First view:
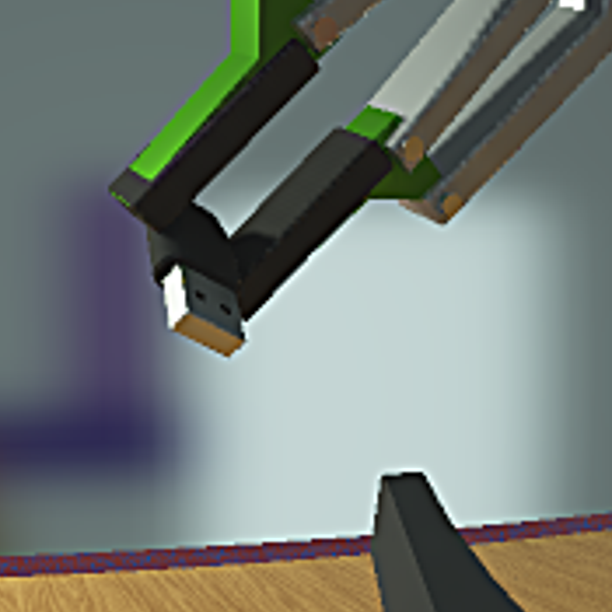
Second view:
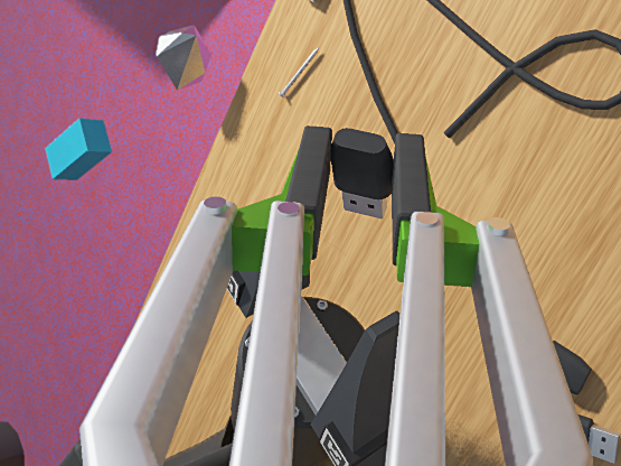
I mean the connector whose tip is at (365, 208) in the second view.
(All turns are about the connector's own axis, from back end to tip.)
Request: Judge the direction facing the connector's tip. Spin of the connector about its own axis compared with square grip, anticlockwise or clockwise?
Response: Anticlockwise
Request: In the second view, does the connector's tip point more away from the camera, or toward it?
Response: Away
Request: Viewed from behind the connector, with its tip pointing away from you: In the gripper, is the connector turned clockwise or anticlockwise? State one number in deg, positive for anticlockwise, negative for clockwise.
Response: -14
